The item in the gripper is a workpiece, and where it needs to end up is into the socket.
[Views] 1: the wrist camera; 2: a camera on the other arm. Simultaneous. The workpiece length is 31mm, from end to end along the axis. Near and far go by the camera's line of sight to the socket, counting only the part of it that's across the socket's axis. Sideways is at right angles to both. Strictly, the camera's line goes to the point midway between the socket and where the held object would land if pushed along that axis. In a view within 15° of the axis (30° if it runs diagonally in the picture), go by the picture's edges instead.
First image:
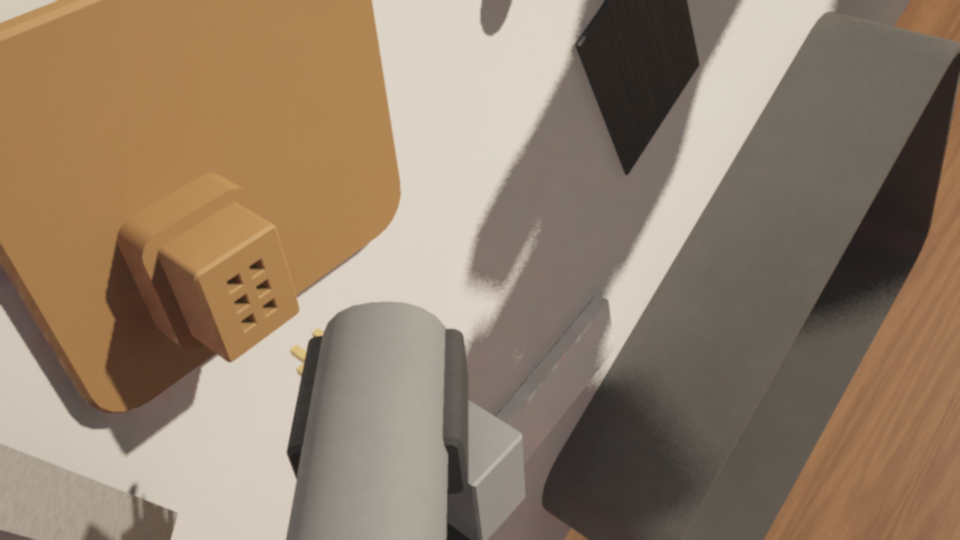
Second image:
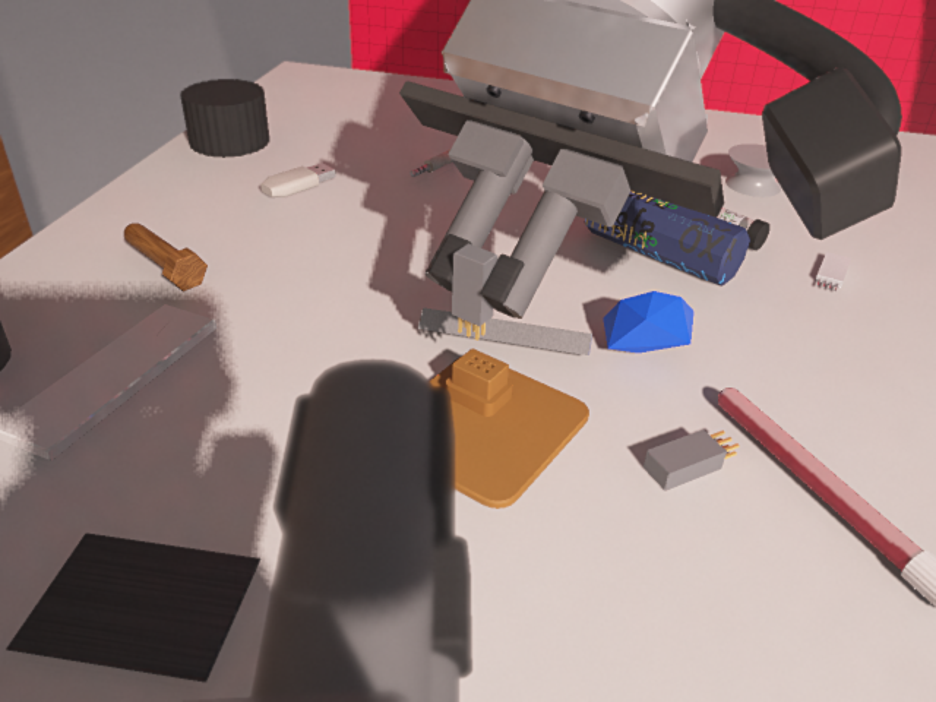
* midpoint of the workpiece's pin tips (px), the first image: (310, 360)
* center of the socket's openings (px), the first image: (252, 296)
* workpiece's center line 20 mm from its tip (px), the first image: (426, 439)
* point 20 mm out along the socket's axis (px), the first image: (359, 367)
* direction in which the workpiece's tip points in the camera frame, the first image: [-0.76, -0.39, 0.52]
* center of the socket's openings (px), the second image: (480, 364)
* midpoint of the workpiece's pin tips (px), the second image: (471, 333)
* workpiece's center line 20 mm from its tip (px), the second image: (474, 283)
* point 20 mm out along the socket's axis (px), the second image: (483, 315)
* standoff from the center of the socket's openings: 11 mm
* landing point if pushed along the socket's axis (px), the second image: (470, 358)
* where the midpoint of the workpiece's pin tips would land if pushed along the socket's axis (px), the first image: (258, 324)
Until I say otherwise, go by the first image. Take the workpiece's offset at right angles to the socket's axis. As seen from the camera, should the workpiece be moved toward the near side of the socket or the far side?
near
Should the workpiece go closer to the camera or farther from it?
Closer
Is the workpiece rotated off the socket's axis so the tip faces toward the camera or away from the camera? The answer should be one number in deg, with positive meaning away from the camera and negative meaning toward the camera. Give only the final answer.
0
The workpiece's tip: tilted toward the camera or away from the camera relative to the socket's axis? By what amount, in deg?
0°
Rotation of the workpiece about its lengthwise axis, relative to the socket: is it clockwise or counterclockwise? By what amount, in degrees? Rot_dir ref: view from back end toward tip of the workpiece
0°
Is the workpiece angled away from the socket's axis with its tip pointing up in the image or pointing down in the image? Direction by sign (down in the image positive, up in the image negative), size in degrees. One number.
0
